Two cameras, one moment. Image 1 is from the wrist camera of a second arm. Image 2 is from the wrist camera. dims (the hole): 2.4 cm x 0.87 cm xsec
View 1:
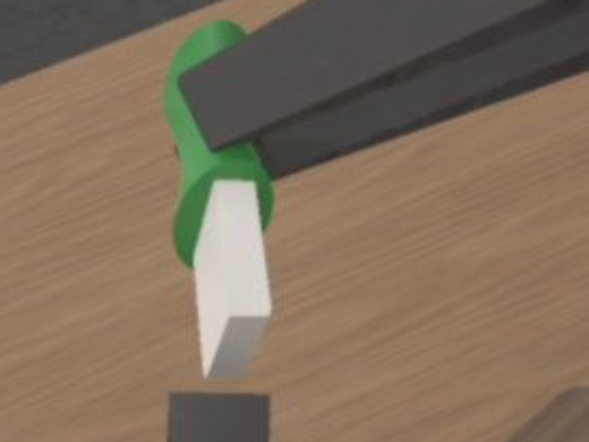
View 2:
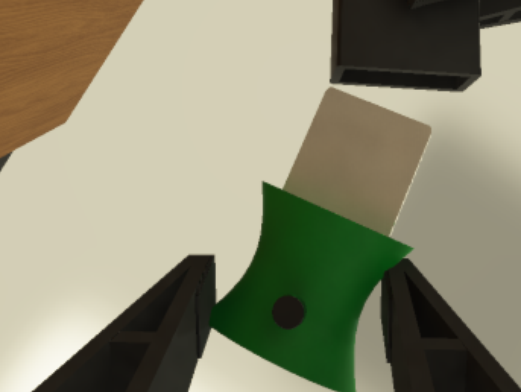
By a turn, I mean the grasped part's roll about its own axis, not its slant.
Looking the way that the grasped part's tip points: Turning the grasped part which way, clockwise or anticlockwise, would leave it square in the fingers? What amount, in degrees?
Clockwise, 8°
